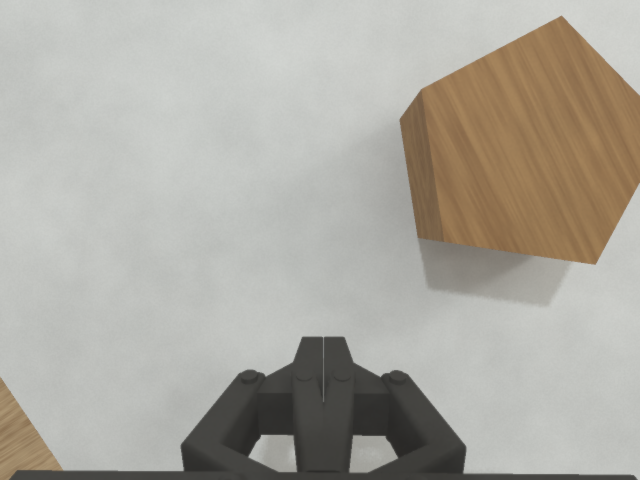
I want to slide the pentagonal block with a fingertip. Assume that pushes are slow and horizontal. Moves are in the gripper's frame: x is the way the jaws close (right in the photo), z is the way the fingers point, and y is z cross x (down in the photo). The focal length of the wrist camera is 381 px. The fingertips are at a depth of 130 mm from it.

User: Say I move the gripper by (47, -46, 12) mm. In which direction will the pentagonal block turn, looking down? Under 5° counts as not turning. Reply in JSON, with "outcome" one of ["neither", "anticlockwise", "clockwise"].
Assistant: {"outcome": "neither"}

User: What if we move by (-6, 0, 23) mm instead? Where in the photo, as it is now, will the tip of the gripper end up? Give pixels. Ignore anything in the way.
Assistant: (307, 320)

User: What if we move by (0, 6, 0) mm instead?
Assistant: (323, 368)
